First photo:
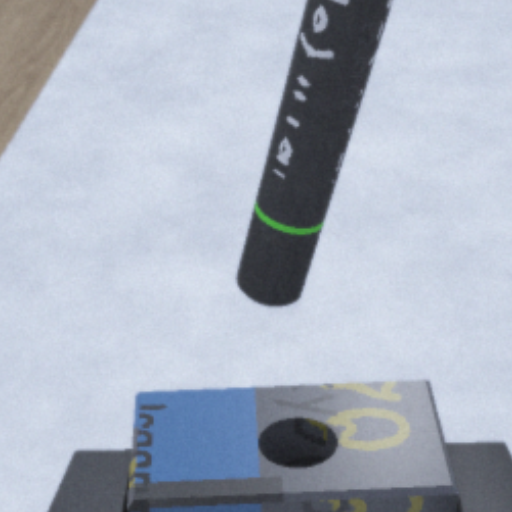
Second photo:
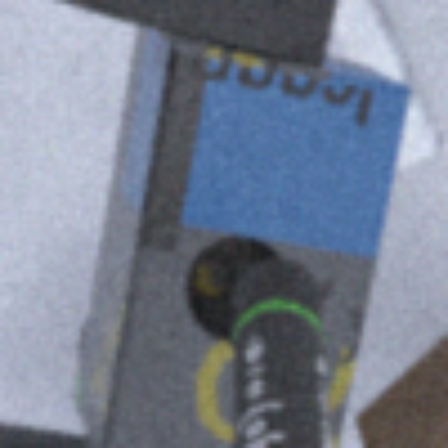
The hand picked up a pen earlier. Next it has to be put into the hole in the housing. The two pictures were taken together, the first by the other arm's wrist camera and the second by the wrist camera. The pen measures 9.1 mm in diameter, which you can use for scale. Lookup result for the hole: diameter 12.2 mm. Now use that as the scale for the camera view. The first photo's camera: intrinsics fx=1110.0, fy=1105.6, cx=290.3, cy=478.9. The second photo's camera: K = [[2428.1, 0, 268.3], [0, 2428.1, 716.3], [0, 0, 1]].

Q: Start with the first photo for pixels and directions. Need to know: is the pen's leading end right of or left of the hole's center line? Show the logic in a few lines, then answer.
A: Leading end at (267, 290), hole at (297, 442)
Gap along the axis ≈ 27.6 mm
Pushed straight in, it lands at (271, 446)
Its miss has a component of 26.2 px left
Scale that way ≈ 6.6 px/mm
Offset = 26.2 / 6.6 = 4.0 mm
Answer: Left
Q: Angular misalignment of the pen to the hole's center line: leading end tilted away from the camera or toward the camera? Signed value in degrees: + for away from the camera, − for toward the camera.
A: 5
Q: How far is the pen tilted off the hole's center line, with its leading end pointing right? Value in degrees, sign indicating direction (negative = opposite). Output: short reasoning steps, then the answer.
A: Leading end at (267, 290)
30 mm back along its center line: (325, 86)
If it were straight, that would be at (261, 69)
The difference has a component of 63.0 px right
At about 8.61 px/mm, that's 63.0 / 8.61 = 7.3 mm
Its back end leans asin(7.3 / 30) = 14° that way, so its leading end points left
Answer: -14
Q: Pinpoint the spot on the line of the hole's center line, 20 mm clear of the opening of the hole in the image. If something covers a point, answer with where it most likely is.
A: (297, 332)
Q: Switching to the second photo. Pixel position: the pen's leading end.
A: (276, 296)
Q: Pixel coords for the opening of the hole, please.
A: (237, 289)
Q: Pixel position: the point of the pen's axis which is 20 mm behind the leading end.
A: (279, 378)
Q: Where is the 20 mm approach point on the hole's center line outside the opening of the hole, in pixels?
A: (265, 322)
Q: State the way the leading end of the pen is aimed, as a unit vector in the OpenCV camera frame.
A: [-0.01, -0.54, 0.84]
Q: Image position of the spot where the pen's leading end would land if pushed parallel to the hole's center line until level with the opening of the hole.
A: (237, 253)
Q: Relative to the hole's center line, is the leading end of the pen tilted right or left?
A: Right
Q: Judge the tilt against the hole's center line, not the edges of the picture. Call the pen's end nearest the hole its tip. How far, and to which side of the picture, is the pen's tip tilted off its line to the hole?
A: 8° to the right
